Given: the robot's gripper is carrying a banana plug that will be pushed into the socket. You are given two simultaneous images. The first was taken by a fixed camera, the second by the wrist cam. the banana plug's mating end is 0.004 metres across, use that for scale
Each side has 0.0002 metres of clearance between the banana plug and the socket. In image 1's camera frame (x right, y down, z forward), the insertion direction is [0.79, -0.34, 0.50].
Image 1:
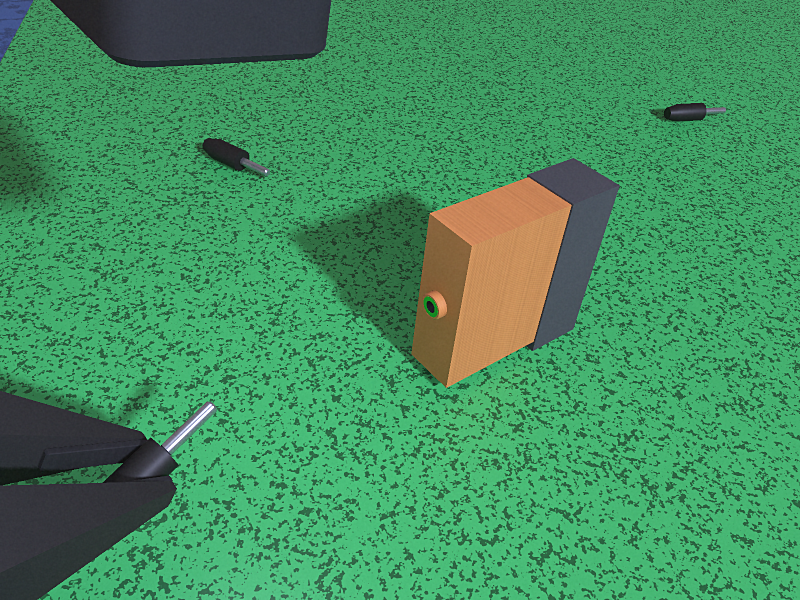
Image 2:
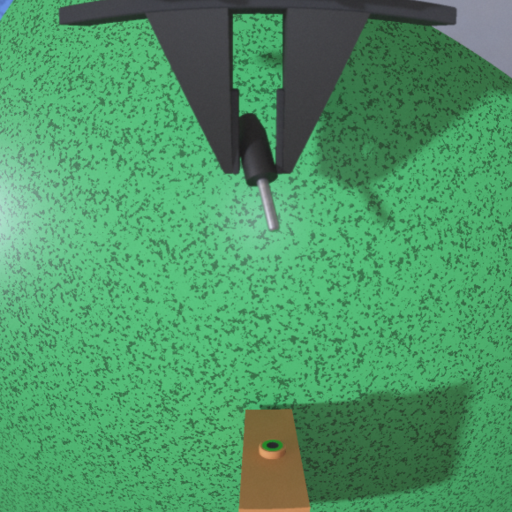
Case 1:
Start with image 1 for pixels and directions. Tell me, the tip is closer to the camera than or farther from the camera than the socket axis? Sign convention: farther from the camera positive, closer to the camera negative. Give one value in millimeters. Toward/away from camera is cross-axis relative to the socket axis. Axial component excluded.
0.0
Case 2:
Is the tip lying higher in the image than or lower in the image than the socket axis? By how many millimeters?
0.0 mm
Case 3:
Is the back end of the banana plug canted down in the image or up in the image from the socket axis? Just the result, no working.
down
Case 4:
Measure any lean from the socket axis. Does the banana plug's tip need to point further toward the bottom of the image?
Yes
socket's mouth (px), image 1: [430, 306]
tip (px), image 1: [213, 404]
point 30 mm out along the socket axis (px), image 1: [358, 339]
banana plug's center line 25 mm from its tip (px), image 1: [144, 470]
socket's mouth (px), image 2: [272, 445]
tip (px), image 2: [274, 230]
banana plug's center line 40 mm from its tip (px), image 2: [248, 124]
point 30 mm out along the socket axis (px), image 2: [273, 377]
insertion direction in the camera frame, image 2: [0.00, 0.99, -0.13]
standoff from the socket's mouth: 80.1 mm
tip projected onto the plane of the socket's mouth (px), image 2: [272, 445]
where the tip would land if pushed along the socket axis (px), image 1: [430, 306]
